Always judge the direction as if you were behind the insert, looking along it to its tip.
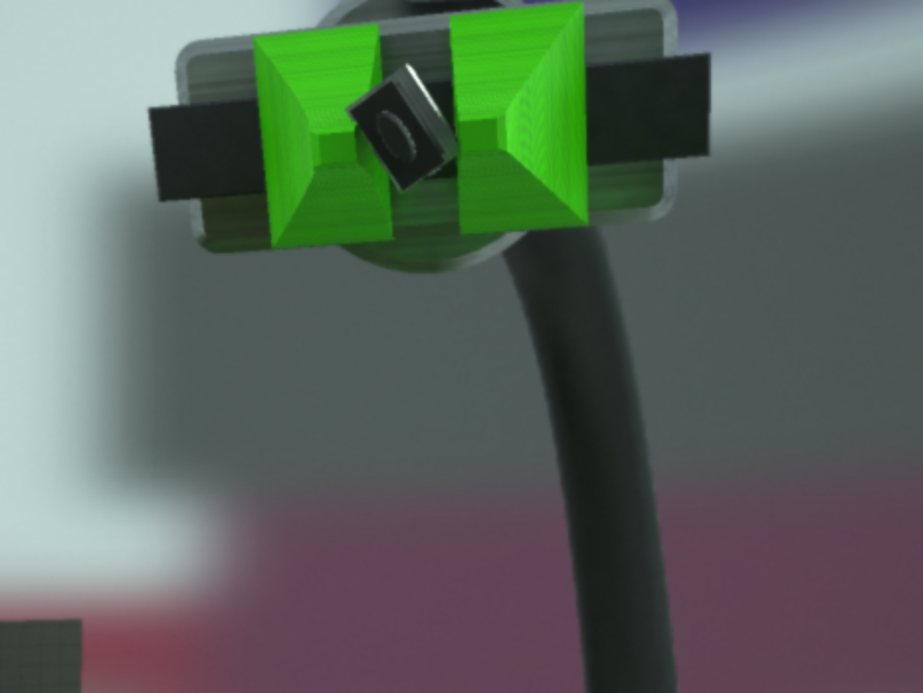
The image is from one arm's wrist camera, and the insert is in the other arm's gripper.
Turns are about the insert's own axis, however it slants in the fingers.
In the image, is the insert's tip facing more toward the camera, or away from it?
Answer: Toward
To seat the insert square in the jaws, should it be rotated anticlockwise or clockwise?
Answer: Anticlockwise
